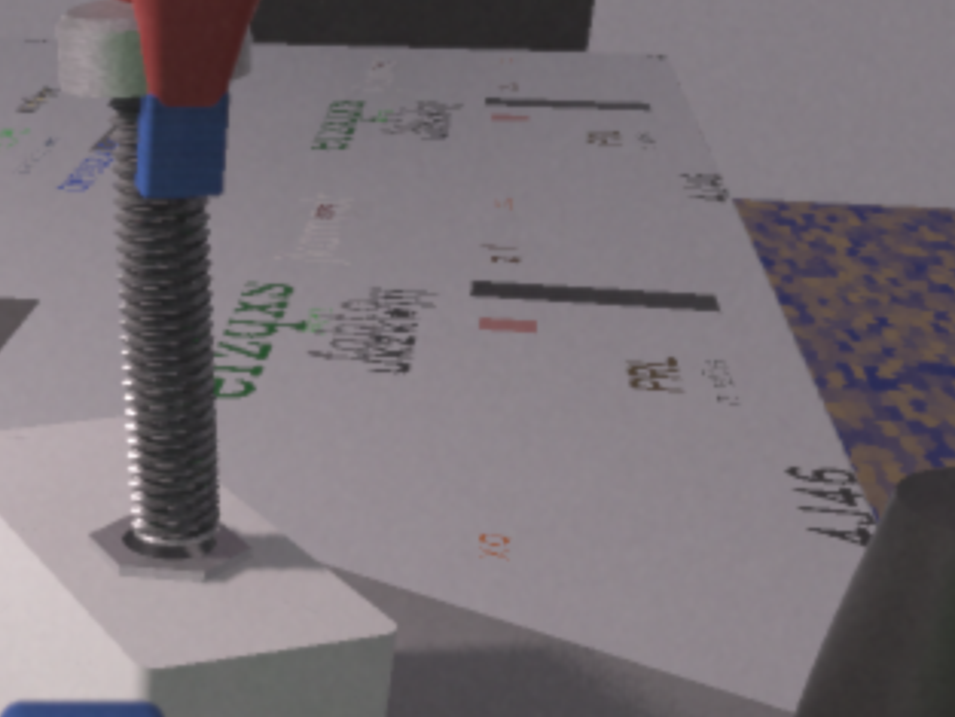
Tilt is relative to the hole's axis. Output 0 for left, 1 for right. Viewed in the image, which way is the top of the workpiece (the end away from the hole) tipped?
0
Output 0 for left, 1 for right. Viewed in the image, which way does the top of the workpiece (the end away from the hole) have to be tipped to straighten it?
1
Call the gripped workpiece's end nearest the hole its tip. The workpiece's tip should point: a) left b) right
a
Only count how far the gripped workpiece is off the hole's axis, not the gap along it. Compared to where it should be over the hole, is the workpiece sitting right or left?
right
